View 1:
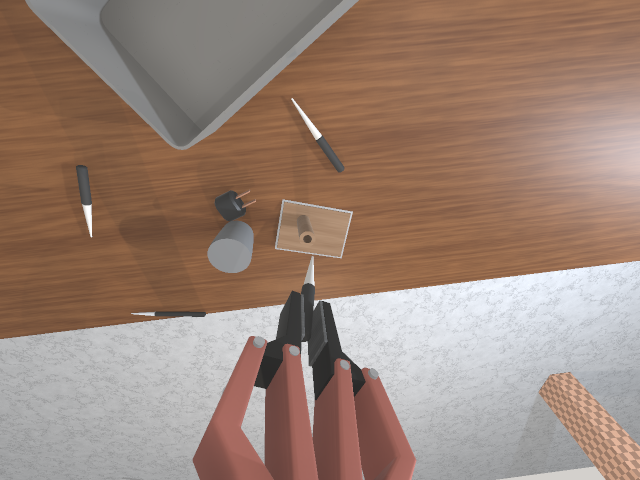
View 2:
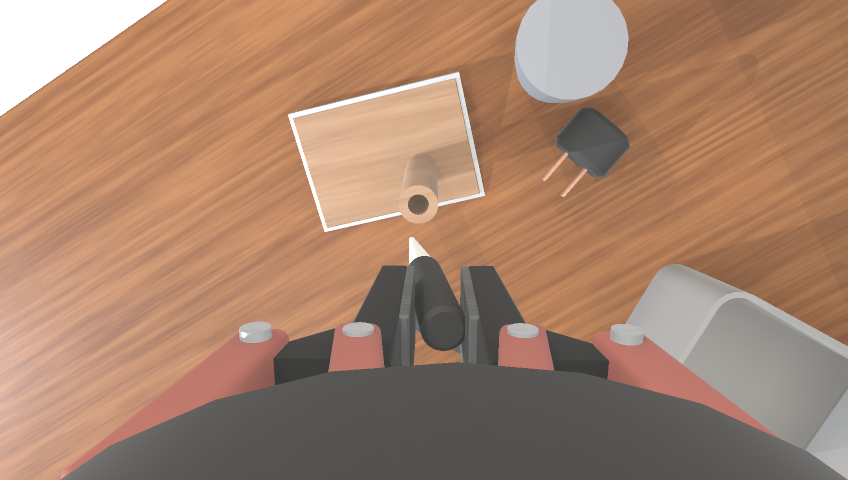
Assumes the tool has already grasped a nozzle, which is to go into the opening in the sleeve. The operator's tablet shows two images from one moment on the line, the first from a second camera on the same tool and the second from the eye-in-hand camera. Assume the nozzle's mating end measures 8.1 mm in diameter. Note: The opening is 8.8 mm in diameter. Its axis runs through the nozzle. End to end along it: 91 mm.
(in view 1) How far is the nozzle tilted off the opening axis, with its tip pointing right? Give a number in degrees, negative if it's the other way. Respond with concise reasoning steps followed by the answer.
Tip at (312, 257)
50 mm back along its center line: (308, 291)
If it were straight, that would be at (319, 285)
The difference has a component of 12.5 px left
At about 1.48 px/mm, that's 12.5 / 1.48 = 8.4 mm
Its rear end leans asin(8.4 / 50) = 10° that way, so its tip points right
So: 10

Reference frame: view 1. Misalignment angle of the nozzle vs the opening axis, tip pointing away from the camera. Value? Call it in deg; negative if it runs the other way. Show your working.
If it were straight, the nozzle would be seen about 24° from end-on
It's seen about 28° from end-on
Its rear end leans 28 - 24 = 4° away from the camera, so its tip points toward the camera
So: -4
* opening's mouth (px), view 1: (307, 239)
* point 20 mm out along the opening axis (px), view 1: (309, 246)
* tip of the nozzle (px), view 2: (411, 239)
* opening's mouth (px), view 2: (418, 204)
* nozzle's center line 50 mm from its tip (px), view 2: (425, 275)
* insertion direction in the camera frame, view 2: [0.01, -0.34, 0.94]
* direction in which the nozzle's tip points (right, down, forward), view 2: [-0.09, -0.21, 0.97]
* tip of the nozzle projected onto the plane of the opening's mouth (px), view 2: (415, 203)
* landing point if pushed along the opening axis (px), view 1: (308, 239)
